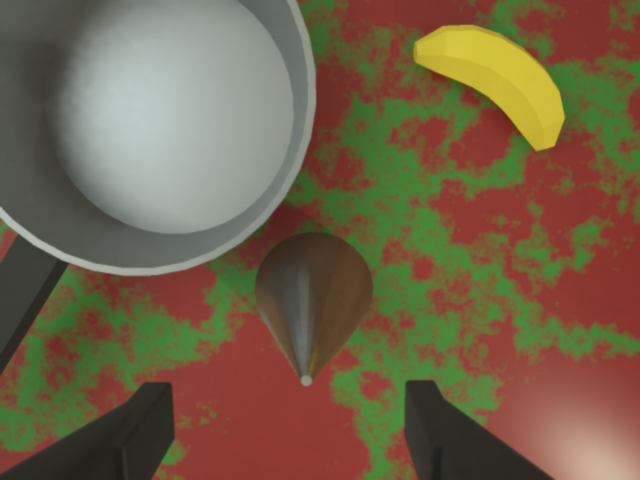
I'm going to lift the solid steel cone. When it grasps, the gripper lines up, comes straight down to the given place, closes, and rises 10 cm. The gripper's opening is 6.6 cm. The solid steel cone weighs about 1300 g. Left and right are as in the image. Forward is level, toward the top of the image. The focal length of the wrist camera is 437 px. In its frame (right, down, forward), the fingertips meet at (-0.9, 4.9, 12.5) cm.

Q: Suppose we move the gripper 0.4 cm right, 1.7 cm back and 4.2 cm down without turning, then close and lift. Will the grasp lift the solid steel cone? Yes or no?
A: No

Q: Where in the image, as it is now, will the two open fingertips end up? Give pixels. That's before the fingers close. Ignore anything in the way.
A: (223, 396) and (394, 395)

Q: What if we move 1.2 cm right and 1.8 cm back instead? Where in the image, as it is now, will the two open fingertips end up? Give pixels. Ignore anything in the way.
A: (219, 467) and (445, 466)

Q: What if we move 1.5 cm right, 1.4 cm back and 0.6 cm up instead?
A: (221, 470) and (459, 469)

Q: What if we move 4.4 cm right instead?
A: (328, 411) and (559, 409)
